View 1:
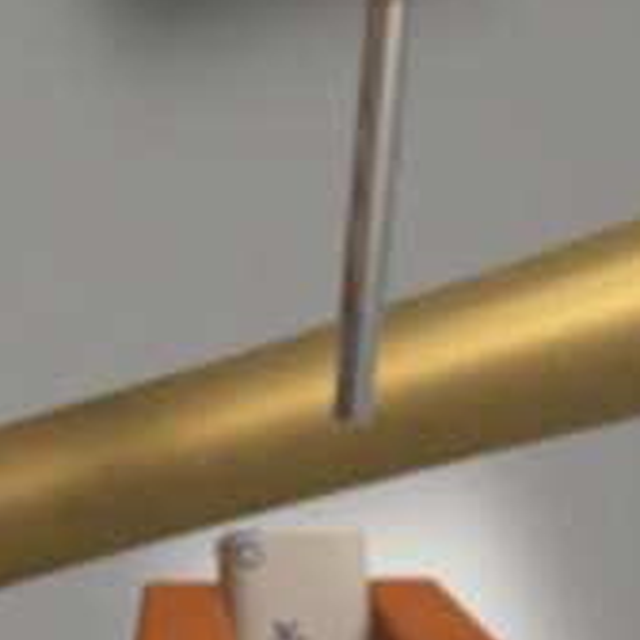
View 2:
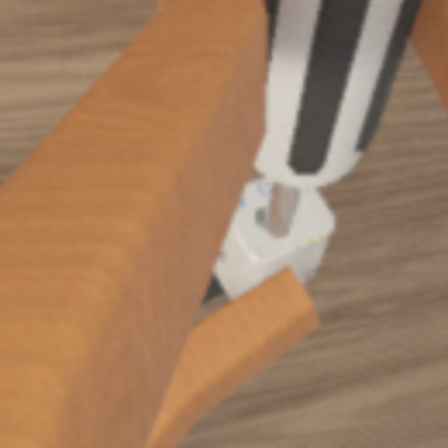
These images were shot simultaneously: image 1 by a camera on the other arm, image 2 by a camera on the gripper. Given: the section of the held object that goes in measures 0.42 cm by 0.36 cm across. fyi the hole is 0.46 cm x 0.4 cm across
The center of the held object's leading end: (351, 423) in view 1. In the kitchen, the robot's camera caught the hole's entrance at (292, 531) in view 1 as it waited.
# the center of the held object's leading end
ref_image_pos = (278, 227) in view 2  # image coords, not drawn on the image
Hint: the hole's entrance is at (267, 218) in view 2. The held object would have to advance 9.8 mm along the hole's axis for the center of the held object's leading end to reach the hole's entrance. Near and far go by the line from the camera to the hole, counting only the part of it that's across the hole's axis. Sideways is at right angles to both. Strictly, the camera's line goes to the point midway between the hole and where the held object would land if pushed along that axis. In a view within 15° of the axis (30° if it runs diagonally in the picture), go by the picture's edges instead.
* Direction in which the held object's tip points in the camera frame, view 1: [-0.09, 1.00, 0.03]
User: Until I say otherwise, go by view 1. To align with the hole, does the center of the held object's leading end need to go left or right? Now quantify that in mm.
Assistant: Left, 5.9 mm
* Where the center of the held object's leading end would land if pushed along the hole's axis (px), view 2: (268, 255)
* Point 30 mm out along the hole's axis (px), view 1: (281, 224)
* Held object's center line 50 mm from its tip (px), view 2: (304, 107)
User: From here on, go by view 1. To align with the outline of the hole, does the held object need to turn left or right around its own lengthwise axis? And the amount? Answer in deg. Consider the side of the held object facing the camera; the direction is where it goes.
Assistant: Hard to tell from this view: probably between 2 degrees left and 31 degrees right. I'd look again from closer, or from another side.
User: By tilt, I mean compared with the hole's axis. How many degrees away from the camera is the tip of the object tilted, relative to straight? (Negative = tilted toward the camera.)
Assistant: 9°
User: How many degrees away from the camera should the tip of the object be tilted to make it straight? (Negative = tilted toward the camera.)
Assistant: -9°
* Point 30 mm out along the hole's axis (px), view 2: (299, 122)
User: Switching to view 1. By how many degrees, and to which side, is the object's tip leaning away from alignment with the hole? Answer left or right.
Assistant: 7 degrees, left
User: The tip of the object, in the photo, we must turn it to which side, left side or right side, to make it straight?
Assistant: right
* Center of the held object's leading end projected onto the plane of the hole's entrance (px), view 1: (355, 528)
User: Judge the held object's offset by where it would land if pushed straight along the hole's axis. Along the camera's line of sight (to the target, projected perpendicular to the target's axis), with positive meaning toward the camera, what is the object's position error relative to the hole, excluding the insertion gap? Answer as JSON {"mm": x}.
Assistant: {"mm": 2.4}
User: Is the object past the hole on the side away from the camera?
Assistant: No
